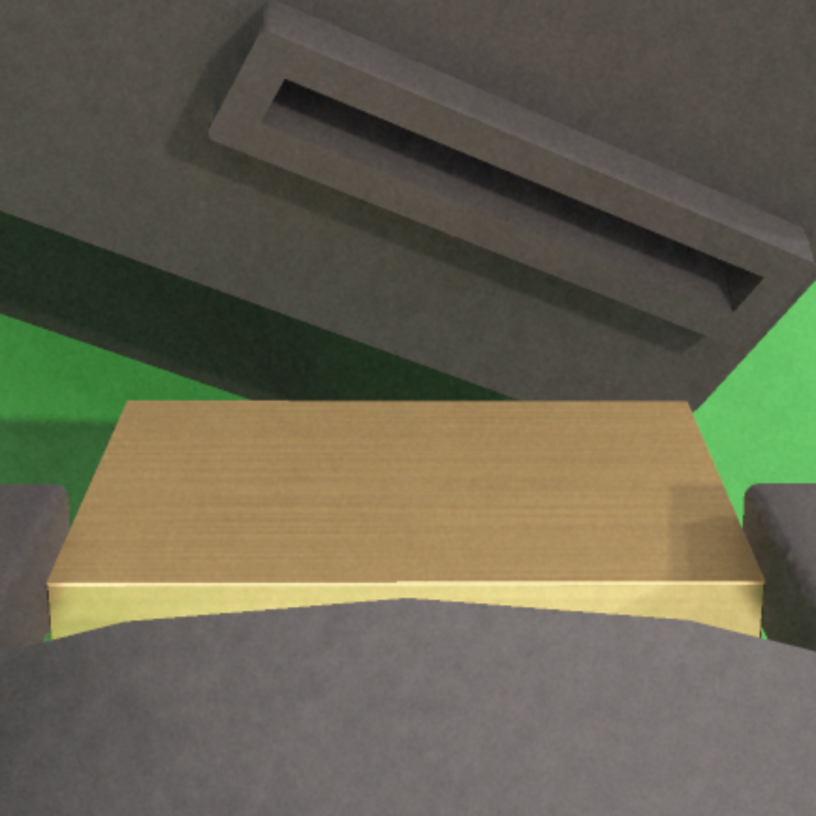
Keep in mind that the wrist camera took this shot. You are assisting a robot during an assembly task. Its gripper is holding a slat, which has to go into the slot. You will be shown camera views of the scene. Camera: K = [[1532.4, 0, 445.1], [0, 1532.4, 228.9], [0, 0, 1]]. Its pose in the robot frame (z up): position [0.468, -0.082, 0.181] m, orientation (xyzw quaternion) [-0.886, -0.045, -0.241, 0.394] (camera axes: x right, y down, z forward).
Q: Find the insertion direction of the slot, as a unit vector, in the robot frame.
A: [0.12, 0.99, 0.00]
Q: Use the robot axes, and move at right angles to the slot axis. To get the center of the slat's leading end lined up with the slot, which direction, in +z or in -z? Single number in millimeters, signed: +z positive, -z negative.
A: 20.2
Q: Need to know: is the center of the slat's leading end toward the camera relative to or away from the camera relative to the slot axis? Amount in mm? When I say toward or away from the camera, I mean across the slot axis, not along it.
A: 15.5 mm away
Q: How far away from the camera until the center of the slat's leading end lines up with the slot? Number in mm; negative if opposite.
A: -15.5
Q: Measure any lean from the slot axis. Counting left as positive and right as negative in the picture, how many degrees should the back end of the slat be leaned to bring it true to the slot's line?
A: 1.7°
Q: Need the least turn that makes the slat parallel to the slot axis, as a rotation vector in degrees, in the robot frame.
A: [21, -3, 10]
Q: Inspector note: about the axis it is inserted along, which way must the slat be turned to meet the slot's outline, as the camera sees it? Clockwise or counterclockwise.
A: clockwise
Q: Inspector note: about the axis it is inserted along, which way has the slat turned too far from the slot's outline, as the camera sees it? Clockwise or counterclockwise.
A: counterclockwise
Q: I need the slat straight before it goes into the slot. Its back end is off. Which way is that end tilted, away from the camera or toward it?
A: Toward the camera.
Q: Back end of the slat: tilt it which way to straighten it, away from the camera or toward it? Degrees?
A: Away from the camera, 23.4°
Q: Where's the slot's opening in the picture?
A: [523, 203]
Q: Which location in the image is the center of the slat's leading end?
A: [408, 425]
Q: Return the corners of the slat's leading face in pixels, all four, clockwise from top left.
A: [127, 400], [686, 400], [683, 450], [130, 450]
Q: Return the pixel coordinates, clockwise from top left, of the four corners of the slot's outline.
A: [284, 78], [764, 277], [732, 313], [260, 122]
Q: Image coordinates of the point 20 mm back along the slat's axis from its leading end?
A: [408, 506]
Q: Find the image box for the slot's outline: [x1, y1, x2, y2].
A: [260, 78, 764, 313]
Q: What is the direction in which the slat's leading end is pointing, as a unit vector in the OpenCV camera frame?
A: [-0.02, -0.29, 0.96]
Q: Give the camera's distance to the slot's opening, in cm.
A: 18.1 cm
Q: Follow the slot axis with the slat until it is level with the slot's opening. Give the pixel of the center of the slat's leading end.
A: [411, 301]
